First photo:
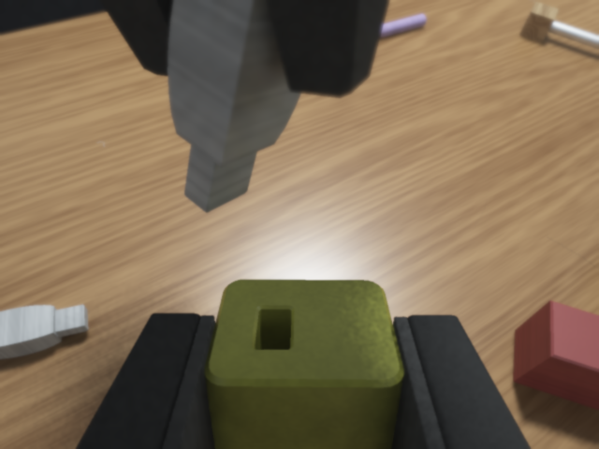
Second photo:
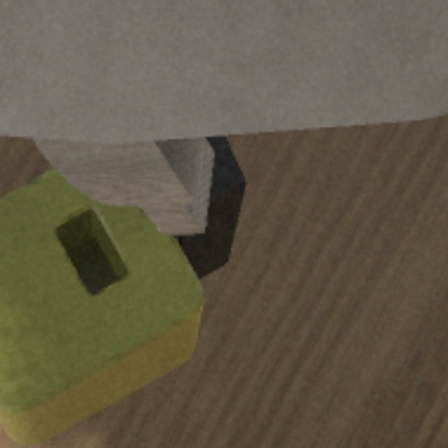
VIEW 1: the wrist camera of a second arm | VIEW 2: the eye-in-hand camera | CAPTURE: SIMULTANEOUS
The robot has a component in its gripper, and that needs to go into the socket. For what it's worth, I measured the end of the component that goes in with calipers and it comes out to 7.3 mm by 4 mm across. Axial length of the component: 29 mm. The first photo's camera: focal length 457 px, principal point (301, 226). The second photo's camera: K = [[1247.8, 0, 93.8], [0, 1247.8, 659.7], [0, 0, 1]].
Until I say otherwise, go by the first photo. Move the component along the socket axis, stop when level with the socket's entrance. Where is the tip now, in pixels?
(226, 299)
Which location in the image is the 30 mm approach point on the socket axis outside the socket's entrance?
(266, 97)
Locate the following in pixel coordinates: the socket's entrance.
(273, 326)
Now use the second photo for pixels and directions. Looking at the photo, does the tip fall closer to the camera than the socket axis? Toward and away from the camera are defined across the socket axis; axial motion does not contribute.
yes
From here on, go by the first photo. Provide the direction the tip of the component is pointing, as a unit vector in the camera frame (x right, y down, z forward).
[-0.27, 0.72, 0.64]
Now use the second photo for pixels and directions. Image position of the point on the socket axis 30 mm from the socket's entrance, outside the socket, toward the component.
(80, 104)
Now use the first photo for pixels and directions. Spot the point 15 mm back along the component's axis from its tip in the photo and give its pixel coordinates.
(238, 83)
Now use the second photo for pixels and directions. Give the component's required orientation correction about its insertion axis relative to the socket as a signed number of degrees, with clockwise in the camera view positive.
-36°
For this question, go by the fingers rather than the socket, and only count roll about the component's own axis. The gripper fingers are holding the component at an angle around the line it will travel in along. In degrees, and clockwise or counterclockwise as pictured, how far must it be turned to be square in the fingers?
7 degrees, counterclockwise
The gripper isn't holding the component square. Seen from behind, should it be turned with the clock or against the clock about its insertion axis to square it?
It should be turned against the clock.
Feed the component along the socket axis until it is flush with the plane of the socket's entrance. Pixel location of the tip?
(180, 263)
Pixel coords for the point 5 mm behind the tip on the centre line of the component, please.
(171, 169)
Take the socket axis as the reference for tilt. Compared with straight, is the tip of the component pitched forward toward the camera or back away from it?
The tip is pitched forward toward the camera.
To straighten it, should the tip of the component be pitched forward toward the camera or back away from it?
The tip should be pitched back away from the camera.
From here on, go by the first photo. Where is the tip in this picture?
(216, 194)
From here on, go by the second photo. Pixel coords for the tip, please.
(188, 194)
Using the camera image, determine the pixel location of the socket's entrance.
(91, 250)
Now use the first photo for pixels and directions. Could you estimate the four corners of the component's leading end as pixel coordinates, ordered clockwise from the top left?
(182, 195), (225, 176), (247, 193), (205, 214)
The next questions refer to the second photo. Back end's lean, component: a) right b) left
b
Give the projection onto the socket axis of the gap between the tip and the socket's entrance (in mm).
16.6
